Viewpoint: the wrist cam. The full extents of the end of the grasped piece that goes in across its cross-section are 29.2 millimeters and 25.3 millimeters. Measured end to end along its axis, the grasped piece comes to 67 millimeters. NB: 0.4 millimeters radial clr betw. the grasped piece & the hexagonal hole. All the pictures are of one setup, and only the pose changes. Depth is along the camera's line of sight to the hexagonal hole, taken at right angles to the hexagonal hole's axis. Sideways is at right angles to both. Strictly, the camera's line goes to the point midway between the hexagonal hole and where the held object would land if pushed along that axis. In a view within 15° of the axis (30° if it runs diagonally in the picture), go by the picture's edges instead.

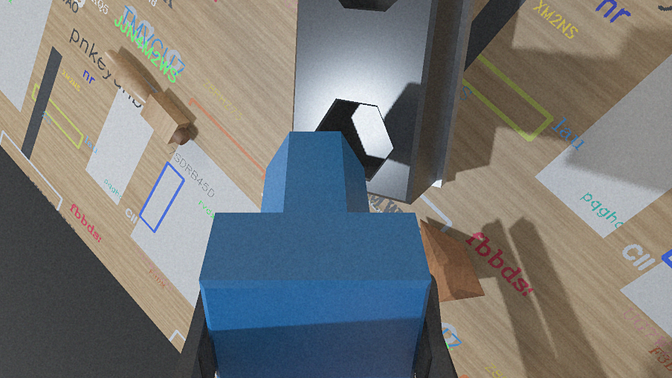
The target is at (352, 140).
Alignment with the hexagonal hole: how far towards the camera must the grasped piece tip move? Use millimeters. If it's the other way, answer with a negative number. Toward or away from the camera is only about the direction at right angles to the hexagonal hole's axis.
-3
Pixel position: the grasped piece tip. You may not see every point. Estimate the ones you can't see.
(315, 165)
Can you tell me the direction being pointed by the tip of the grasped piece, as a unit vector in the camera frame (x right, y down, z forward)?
[0.00, -0.59, 0.81]
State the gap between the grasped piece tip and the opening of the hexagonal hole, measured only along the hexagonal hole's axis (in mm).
33 mm

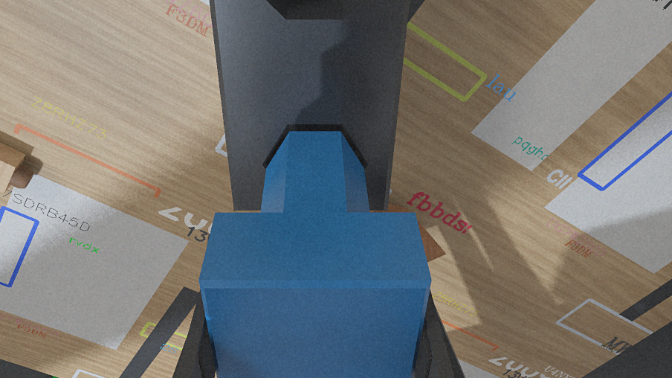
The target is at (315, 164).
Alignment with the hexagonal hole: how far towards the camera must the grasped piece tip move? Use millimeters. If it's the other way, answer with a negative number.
0
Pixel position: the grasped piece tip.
(315, 165)
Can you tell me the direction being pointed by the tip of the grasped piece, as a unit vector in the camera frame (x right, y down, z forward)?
[0.00, -0.59, 0.81]
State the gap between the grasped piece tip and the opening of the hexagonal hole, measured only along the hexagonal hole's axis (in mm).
1 mm

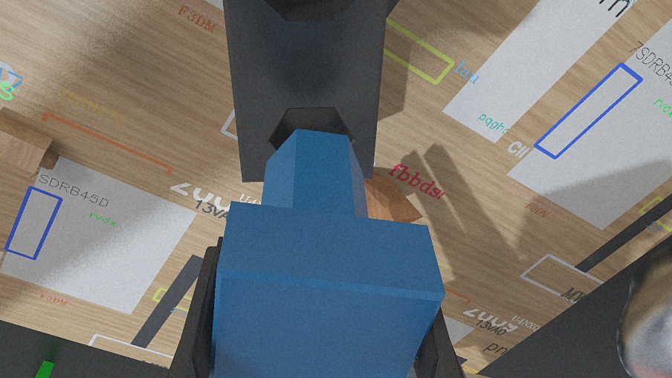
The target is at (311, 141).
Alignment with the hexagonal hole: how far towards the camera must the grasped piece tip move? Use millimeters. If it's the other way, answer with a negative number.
-11
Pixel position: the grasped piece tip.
(315, 165)
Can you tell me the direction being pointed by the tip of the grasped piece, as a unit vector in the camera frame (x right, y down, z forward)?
[0.00, -0.59, 0.81]
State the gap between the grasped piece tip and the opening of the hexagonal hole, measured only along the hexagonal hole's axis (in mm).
30 mm

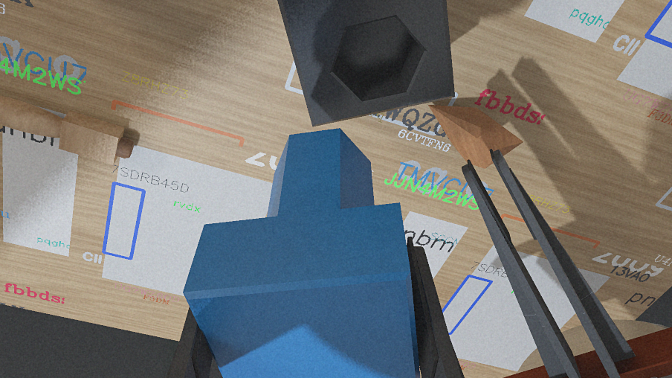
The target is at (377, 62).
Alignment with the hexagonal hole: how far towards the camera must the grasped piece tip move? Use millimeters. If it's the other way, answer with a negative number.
17
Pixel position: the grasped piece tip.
(321, 165)
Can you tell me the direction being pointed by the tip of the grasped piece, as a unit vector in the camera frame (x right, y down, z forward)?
[0.04, -0.59, 0.80]
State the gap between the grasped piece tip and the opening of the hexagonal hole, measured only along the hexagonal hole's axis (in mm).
30 mm

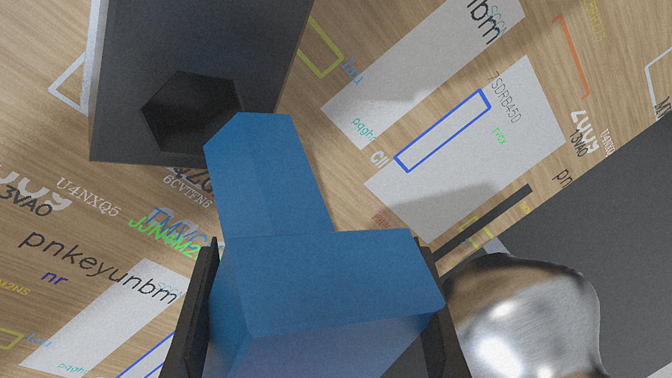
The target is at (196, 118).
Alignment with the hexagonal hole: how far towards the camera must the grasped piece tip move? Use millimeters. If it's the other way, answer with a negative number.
8
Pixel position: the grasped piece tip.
(253, 144)
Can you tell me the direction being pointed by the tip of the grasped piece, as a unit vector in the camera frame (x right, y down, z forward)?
[-0.29, -0.74, 0.60]
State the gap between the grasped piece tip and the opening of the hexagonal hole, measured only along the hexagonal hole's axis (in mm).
9 mm

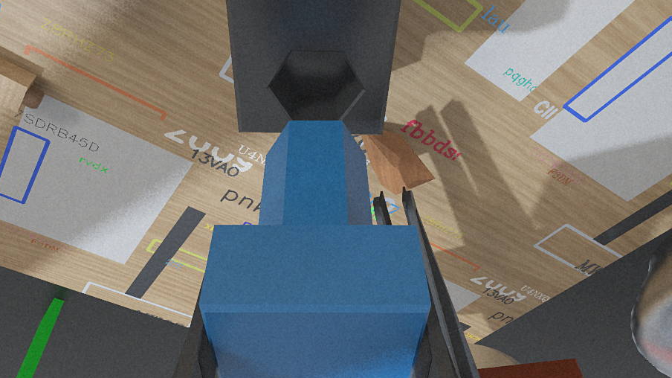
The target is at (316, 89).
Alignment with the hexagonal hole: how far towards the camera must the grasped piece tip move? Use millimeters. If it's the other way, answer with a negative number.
6
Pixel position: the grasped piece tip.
(315, 152)
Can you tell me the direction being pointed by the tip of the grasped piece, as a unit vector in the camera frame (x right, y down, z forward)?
[0.00, -0.69, 0.73]
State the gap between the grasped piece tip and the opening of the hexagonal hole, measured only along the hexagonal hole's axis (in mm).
24 mm
